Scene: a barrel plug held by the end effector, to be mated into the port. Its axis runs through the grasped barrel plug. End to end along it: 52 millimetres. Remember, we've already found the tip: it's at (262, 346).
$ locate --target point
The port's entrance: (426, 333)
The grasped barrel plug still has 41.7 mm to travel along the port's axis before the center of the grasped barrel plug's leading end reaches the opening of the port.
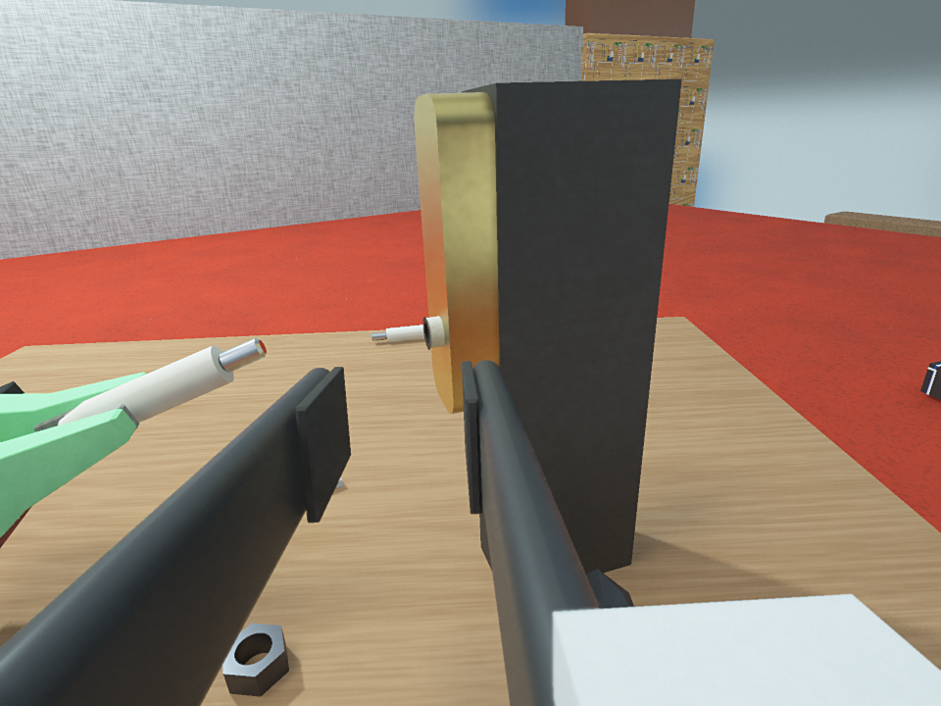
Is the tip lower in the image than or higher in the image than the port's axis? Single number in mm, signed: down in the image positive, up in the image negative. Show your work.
Tip at (262, 346), port at (426, 333)
Gap along the axis ≈ 41.7 mm
Pushed straight in, it lands at (421, 324)
Its miss has a component of 10.0 px up in the image
Scale that way ≈ 3.68 px/mm
Offset = 10.0 / 3.68 = 2.7 mm
So: -2.7
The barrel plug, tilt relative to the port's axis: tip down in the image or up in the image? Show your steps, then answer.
Tip at (262, 346)
30 mm back along its center line: (151, 394)
If it were straight, that would be at (132, 365)
The difference has a component of 32.6 px down in the image
At about 4.04 px/mm, that's 32.6 / 4.04 = 8.1 mm
Its tail end leans asin(8.1 / 30) = 16° that way, so its tip points up in the image
So: Up
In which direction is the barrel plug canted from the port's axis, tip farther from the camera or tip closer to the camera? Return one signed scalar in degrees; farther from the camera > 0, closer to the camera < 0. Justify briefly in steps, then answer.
If it were straight, the barrel plug would be seen about 96° from end-on
It's seen about 105° from end-on
Its tail end leans 105 - 96 = 9° farther from the camera, so its tip points closer to the camera
So: -9
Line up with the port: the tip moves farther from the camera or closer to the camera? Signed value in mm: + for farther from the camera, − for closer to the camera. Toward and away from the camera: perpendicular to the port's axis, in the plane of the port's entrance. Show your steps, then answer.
Tip at (262, 346), port at (426, 333)
Gap along the axis ≈ 41.7 mm
Pushed straight in, it lands at (421, 324)
Its miss has a component of 4.3 px farther from the camera
Scale that way ≈ 0.67 px/mm
Offset = 4.3 / 0.67 = 6.4 mm
So: -6.4
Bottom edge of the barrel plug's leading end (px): (266, 353)
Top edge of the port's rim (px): (425, 322)
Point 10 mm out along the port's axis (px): (389, 338)
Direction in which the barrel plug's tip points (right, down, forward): [0.91, -0.41, 0.07]
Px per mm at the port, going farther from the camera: 0.7
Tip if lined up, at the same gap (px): (261, 357)
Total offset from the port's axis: 7.0 mm
